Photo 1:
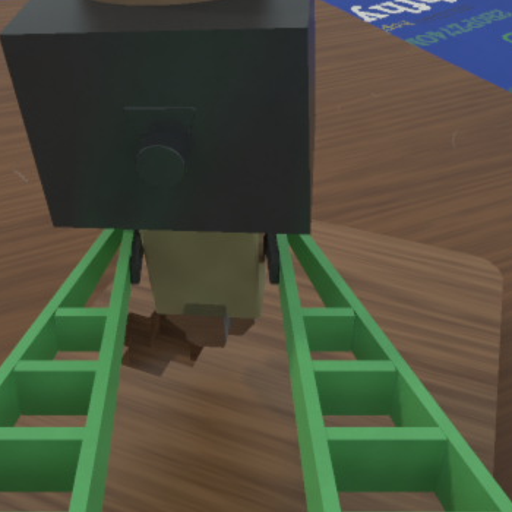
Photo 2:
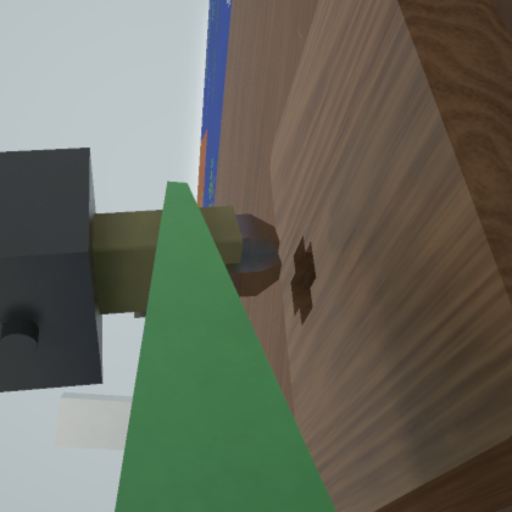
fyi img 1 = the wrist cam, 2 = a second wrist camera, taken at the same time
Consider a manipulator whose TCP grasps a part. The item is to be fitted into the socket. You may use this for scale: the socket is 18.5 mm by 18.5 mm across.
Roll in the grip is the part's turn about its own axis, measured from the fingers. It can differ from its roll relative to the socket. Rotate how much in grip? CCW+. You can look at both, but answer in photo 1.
+9°
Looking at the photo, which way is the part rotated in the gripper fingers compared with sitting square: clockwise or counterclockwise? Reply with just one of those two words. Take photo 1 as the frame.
clockwise
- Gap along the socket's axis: 0.010 m
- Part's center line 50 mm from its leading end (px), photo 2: [30, 269]
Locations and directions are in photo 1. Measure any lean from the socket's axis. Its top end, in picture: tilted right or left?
left
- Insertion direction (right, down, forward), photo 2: [1.00, 0.08, 0.04]
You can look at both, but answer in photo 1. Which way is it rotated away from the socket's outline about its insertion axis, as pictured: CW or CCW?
CCW
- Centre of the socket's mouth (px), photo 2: [302, 280]
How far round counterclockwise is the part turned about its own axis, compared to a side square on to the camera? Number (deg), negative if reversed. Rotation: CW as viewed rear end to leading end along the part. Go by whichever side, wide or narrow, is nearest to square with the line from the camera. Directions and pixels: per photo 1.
-14
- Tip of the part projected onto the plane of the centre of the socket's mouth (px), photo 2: [319, 256]
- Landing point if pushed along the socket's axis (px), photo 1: [215, 361]
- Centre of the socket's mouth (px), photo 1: [159, 338]
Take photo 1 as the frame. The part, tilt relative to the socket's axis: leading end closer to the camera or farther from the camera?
Farther
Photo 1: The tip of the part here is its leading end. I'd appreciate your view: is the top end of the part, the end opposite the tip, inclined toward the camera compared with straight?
Yes
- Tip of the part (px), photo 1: [215, 324]
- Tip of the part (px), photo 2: [274, 252]
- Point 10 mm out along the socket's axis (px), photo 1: [158, 300]
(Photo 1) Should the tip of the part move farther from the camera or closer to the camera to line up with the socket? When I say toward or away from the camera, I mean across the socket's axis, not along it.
Farther
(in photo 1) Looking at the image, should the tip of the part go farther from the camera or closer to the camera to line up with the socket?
Farther
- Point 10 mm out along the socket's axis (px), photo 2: [259, 276]
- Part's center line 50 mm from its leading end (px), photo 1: [186, 95]
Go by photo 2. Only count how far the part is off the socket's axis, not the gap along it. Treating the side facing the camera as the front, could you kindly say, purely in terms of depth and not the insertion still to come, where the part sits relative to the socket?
In front of it
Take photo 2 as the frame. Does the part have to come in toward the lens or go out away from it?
out
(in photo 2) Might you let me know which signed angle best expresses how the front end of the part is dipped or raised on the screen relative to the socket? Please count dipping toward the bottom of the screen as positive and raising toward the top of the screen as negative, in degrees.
-8°
